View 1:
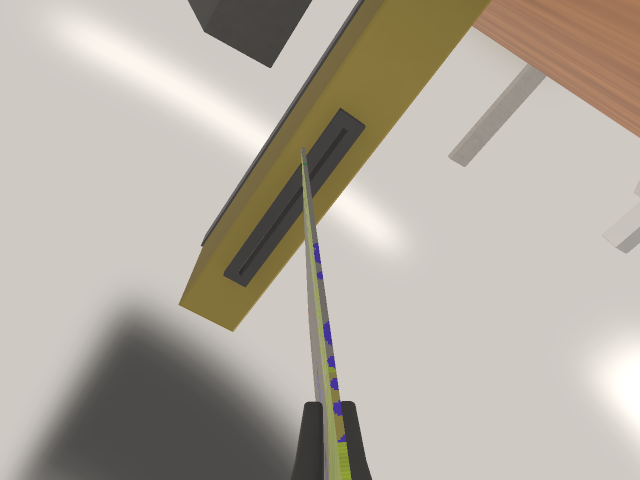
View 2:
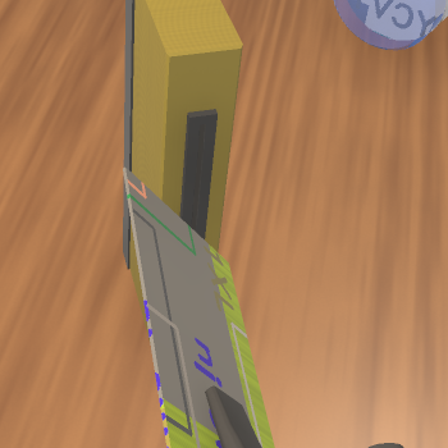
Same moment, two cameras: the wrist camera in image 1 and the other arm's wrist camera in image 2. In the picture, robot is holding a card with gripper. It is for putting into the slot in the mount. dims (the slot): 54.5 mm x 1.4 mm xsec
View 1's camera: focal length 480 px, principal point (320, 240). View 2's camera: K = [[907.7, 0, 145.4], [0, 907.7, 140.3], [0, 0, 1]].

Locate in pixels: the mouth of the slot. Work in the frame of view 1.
(288, 207)
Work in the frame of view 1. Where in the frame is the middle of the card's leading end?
(306, 242)
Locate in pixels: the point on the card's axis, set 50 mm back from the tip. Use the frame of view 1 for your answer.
(322, 390)
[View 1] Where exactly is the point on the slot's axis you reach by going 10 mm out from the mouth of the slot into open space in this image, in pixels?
(285, 224)
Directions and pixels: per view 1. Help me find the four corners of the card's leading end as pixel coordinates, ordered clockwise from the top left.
(301, 152), (305, 152), (311, 315), (308, 315)
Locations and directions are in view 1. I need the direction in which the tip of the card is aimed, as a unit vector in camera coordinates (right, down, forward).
[-0.08, -0.53, 0.84]
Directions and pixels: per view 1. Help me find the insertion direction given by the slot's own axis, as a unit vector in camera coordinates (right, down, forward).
[0.01, -0.50, 0.86]
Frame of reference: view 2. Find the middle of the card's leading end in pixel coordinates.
(179, 218)
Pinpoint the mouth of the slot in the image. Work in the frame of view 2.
(196, 195)
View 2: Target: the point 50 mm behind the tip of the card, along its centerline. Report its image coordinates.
(211, 373)
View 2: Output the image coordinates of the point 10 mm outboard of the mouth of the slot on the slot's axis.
(205, 220)
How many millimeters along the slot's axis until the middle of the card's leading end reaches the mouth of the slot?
9.2 mm
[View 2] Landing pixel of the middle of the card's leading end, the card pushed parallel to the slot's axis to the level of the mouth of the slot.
(171, 194)
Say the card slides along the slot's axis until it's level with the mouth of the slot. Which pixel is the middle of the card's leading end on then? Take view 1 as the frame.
(307, 226)
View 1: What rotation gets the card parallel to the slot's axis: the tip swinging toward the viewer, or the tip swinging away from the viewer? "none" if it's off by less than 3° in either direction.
none
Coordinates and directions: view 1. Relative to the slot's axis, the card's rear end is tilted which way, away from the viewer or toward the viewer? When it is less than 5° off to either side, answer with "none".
none
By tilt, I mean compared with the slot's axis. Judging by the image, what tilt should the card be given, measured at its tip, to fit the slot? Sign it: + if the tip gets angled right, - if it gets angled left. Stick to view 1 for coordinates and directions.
5°
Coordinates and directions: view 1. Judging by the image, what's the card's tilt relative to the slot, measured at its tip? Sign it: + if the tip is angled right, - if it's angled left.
-5°
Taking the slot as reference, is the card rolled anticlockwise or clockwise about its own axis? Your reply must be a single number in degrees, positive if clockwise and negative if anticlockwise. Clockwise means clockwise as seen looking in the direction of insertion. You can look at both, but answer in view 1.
-36
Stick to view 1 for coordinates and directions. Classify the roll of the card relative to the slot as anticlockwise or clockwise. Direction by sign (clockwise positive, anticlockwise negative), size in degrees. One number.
-36
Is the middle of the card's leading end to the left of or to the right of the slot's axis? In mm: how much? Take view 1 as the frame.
right, 6.0 mm
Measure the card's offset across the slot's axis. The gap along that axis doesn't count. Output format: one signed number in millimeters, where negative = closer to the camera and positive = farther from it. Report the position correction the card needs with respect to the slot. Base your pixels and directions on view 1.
-5.1
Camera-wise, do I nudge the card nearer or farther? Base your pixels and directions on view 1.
nearer
